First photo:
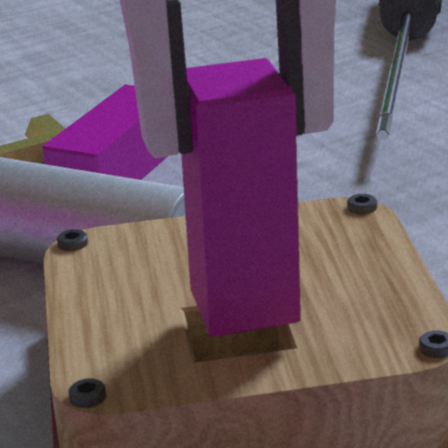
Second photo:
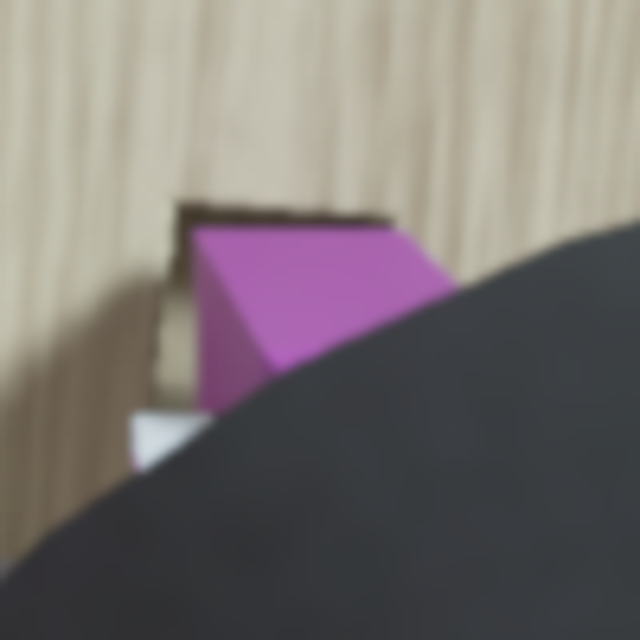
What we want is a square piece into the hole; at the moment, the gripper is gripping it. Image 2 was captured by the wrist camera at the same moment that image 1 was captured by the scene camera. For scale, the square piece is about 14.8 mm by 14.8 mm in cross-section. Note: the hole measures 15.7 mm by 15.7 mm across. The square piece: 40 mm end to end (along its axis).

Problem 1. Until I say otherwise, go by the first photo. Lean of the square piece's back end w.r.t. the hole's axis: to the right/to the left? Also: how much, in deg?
1° right
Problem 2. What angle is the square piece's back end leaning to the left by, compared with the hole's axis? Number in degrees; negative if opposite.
-1
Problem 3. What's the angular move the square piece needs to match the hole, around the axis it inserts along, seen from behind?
5 degrees clockwise
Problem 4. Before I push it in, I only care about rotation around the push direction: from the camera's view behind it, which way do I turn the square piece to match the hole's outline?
Clockwise
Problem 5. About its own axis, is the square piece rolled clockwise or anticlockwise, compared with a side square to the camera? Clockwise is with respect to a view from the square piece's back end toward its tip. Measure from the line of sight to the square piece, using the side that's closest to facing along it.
Anticlockwise
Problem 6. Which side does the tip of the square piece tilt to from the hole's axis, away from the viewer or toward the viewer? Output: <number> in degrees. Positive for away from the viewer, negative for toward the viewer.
0
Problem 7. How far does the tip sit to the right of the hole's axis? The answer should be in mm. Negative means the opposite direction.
1.4
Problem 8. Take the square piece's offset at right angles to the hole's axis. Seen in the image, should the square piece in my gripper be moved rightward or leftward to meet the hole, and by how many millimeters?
Leftward, 1.4 mm
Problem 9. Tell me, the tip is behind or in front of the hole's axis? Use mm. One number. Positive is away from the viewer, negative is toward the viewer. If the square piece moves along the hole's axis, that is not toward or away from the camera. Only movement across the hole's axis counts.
0.2
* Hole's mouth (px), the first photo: (237, 327)
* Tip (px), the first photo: (244, 308)
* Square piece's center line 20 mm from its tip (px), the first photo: (239, 198)
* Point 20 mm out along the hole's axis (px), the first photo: (229, 219)
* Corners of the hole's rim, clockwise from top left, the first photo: (183, 309), (275, 297), (293, 346), (195, 360)
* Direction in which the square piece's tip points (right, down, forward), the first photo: [0.04, 0.89, 0.45]
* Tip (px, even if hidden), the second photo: (296, 331)
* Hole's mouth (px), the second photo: (271, 320)
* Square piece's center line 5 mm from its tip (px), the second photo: (306, 346)
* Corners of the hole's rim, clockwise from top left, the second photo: (173, 205), (389, 222), (368, 434), (154, 417)
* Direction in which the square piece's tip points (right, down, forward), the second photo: [-0.02, -0.11, 0.99]
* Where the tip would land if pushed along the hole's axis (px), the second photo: (291, 321)
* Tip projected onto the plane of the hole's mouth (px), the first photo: (245, 326)
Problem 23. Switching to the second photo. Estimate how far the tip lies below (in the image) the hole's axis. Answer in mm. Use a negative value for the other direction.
0.1
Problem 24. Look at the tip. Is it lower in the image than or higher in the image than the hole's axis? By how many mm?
0.1 mm lower
